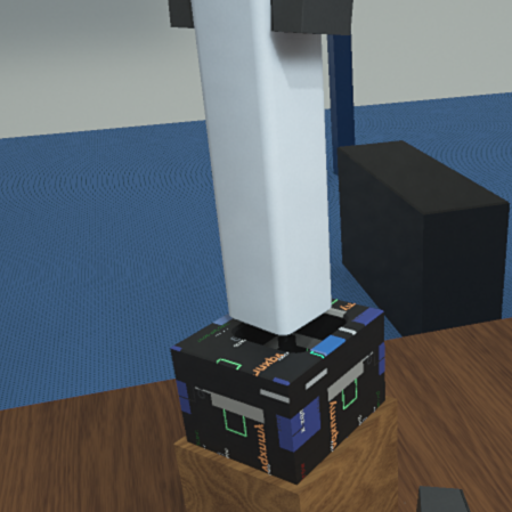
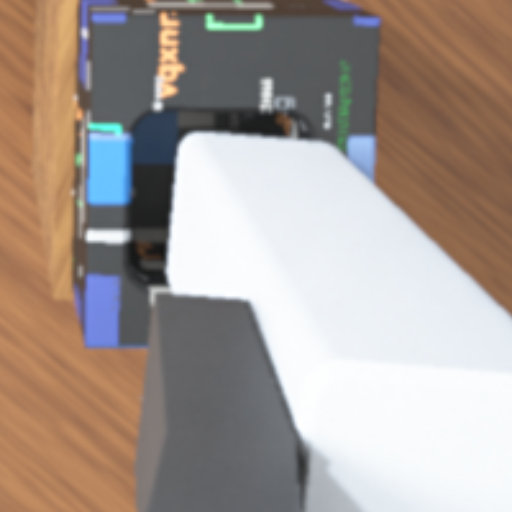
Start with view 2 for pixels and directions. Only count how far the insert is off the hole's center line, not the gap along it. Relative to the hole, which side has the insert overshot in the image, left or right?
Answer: Right
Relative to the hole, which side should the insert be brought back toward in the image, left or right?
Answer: Left
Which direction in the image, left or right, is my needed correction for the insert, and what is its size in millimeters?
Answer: Left, 4.9 mm
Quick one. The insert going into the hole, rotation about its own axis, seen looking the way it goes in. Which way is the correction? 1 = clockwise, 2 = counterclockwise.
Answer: 2
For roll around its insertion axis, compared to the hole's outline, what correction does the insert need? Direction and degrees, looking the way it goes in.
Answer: Counterclockwise 3.7°
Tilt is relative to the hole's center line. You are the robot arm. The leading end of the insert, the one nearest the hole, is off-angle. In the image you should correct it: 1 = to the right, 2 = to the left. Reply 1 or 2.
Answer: 2
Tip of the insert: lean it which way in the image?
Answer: Left
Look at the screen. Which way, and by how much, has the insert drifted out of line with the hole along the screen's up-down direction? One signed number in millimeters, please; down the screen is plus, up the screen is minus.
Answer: +1.6 mm
